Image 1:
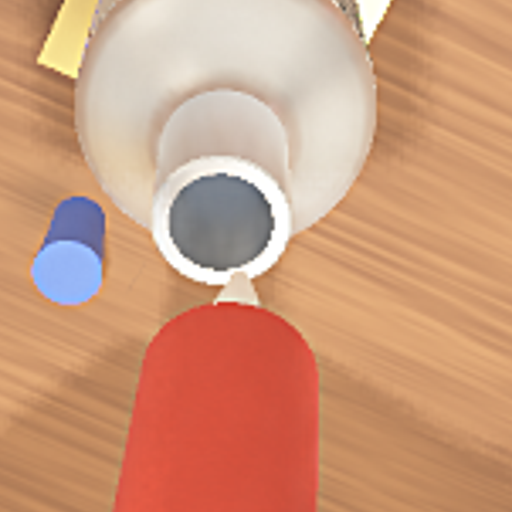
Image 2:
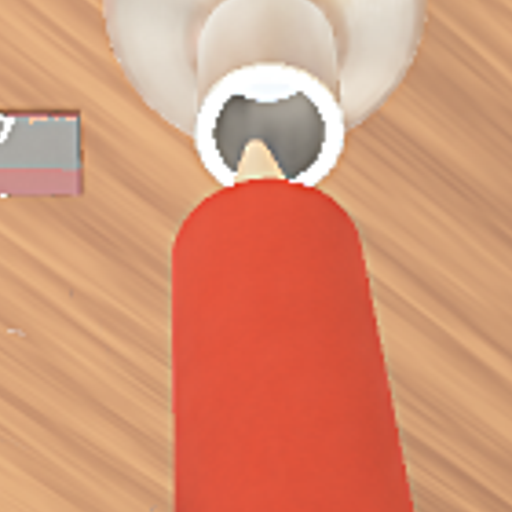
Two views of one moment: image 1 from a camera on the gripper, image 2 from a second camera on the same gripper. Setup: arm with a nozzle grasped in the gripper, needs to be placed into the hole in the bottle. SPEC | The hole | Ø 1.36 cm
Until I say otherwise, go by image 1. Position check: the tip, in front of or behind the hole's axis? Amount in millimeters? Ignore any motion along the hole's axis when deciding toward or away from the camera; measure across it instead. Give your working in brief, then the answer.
Image 1: tip at [240, 279], hole at [221, 222]
Image 2: tip at [255, 149], hole at [269, 133]
Let g be the gap along the axis, d the offset away from image 1's camera, and s the offset to the right in image 1
s ≈ 2.5 mm
In image 1 it looks 6.8 mm out along the axis: 0.41 g + 0.91 d - 0.01 s = 6.8
In image 2 it looks 1.8 mm out along the axis: 0.44 g - 0.85 d - 0.28 s = 1.8
Solving: g = 10.8 mm, d = 2.6 mm
So: 2.6 mm behind
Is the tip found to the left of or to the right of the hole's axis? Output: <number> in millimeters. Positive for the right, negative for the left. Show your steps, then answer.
Tip at [240, 279], hole at [221, 222]
Gap along the axis ≈ 10.8 mm
Pushed straight in, it lands at [240, 242]
Its miss has a component of 20.1 px to the right
Scale that way ≈ 7.87 px/mm
Offset = 20.1 / 7.87 = 2.6 mm
So: 2.6
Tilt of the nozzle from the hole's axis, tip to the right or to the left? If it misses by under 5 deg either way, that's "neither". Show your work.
Tip at [240, 279]
30 mm back along its center line: [227, 404]
If it were straight, that would be at [238, 404]
The difference has a component of 11.3 px to the left
At about 9.49 px/mm, that's 11.3 / 9.49 = 1.2 mm
Its back end leans asin(1.2 / 30) = 2° that way, so its tip points to the right
So: neither
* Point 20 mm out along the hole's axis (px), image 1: [218, 293]
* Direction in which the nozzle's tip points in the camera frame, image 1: [0.07, -0.42, 0.90]
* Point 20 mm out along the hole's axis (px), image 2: [271, 213]
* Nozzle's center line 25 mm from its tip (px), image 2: [267, 262]
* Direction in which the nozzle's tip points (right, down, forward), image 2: [-0.08, -0.43, 0.90]
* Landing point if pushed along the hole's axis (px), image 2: [255, 109]
